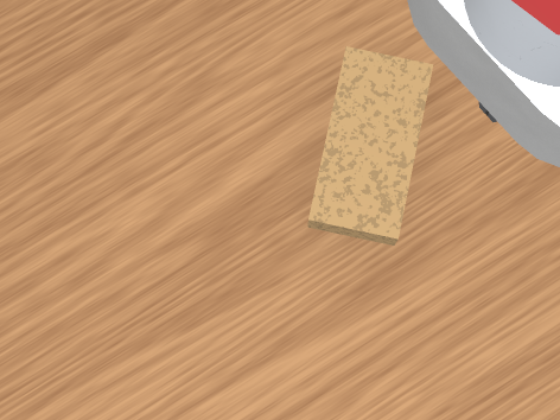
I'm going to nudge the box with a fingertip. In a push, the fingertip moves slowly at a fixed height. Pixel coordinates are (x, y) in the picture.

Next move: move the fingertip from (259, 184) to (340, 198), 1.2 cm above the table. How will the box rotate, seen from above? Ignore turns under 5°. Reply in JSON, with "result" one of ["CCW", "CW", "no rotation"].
{"result": "CCW"}
